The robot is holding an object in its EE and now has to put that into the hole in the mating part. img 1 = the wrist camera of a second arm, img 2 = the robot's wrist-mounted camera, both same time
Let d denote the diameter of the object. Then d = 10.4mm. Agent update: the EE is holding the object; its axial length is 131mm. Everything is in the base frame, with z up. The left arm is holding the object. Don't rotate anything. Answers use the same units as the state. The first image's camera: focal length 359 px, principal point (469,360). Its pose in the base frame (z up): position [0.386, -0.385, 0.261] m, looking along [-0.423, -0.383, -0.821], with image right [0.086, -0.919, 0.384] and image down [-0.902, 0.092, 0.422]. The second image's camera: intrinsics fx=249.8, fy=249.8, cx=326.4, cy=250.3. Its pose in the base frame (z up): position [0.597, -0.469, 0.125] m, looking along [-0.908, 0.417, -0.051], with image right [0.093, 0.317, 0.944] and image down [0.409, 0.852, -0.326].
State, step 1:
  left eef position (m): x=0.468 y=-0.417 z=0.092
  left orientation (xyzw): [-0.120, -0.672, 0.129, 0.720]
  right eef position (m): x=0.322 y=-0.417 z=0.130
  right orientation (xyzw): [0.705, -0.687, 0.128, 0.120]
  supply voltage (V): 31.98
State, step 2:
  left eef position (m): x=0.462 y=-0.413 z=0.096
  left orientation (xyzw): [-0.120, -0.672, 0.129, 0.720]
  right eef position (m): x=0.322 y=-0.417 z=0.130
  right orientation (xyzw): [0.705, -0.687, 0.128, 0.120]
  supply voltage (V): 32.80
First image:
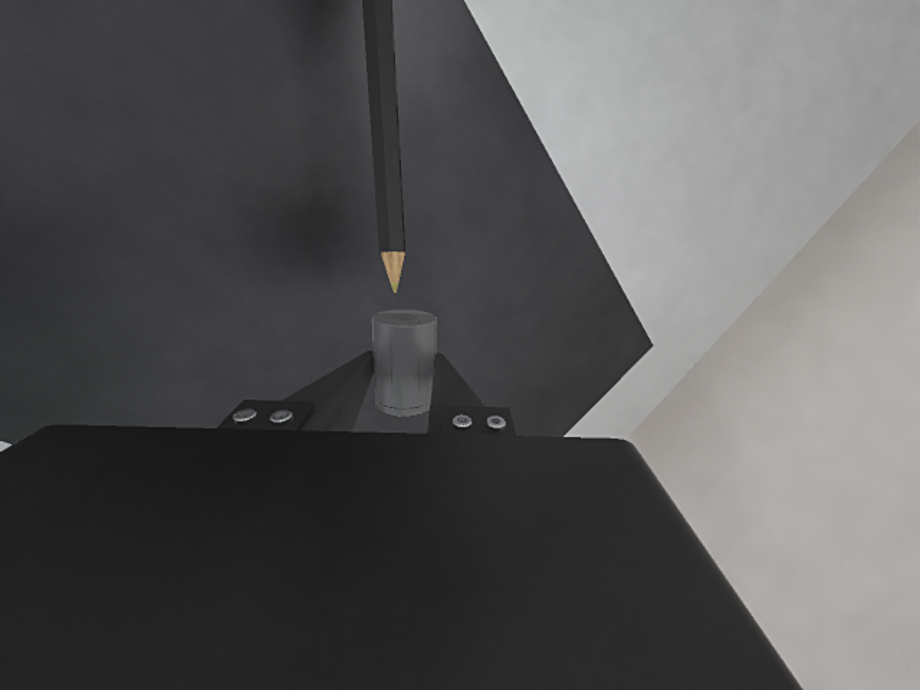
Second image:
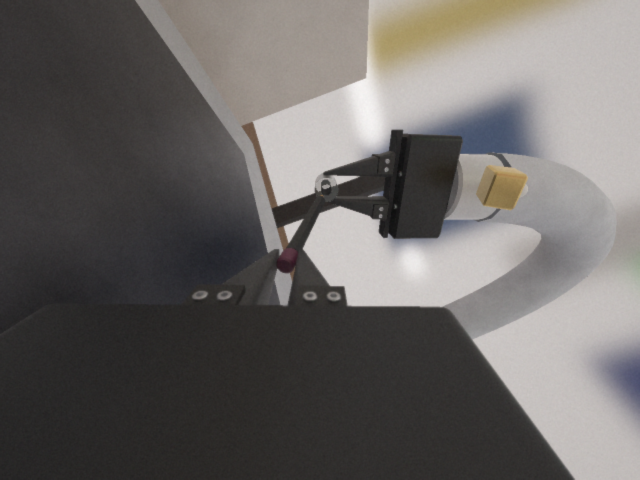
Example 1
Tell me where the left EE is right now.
x=0.462 y=-0.413 z=0.096
